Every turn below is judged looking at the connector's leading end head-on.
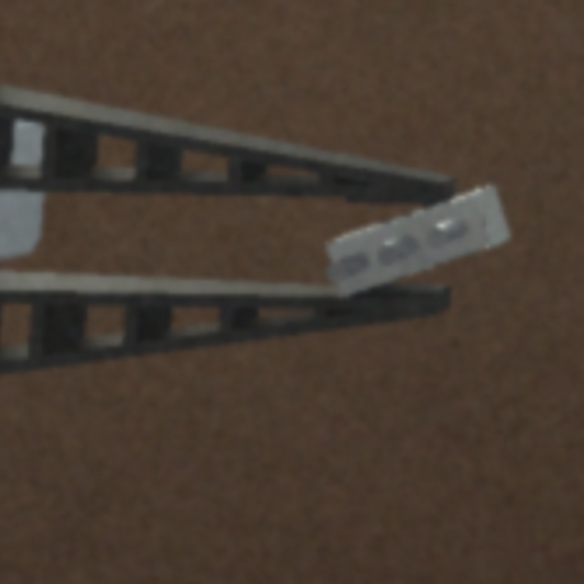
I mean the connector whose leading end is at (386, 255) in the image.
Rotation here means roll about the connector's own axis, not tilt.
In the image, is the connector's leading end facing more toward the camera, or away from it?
Toward

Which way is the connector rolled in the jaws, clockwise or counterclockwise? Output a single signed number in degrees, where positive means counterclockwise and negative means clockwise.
+20

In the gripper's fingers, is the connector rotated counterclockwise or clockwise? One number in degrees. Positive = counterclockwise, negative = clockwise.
+20
